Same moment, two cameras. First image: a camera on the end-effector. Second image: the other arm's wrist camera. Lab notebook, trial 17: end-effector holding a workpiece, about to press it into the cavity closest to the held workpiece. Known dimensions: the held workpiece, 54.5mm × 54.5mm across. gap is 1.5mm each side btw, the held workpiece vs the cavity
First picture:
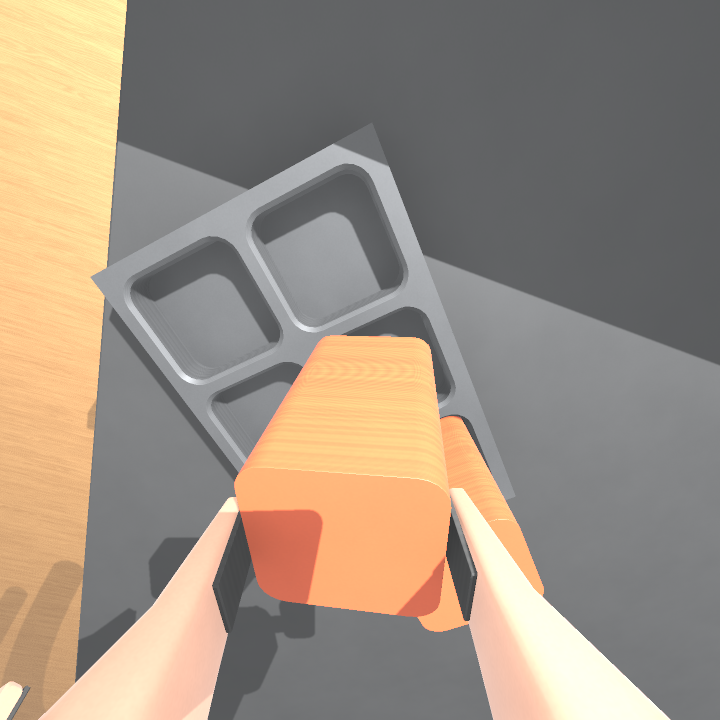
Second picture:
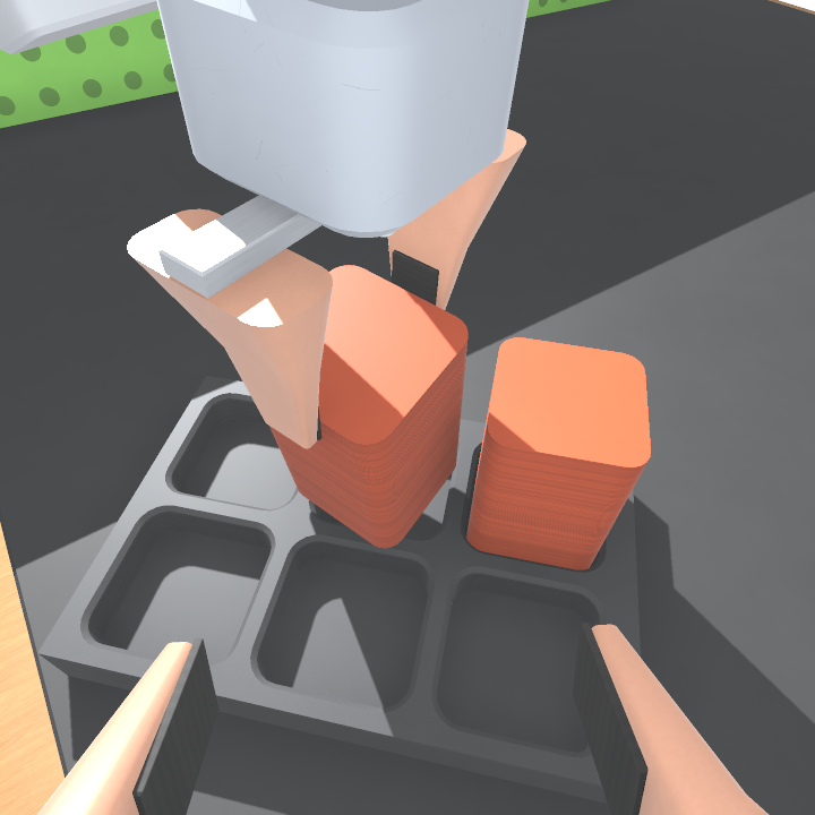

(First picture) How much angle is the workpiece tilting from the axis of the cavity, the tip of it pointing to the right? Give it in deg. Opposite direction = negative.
8.8

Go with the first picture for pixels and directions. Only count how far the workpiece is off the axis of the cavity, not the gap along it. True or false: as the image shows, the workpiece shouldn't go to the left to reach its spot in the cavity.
True

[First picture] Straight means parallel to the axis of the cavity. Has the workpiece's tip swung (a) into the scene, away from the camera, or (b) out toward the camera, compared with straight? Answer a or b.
b

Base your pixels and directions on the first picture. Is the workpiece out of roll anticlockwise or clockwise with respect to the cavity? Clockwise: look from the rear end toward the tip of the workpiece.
clockwise

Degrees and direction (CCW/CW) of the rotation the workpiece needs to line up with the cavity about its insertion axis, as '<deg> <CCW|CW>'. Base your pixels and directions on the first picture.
23.8 CCW
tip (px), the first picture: (372, 387)
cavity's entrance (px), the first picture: (387, 375)
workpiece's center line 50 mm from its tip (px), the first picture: (359, 455)
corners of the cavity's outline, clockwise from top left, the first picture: (313, 351), (418, 303), (457, 398), (361, 437)
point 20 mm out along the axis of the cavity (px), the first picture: (391, 393)
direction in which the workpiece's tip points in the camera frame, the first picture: [0.13, -0.43, 0.89]
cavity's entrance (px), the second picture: (387, 472)
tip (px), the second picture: (376, 470)
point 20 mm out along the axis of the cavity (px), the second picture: (387, 446)
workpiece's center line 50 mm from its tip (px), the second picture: (367, 409)
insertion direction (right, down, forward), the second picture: [-0.02, 0.65, 0.76]
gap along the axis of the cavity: 12.0 mm
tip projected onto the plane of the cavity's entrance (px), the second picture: (377, 486)
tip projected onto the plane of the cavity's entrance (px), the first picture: (371, 377)

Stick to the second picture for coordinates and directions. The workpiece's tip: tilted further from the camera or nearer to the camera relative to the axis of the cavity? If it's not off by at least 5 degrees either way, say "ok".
further

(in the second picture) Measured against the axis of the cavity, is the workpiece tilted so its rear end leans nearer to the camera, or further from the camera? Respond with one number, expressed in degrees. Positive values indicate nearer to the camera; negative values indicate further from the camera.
8.6
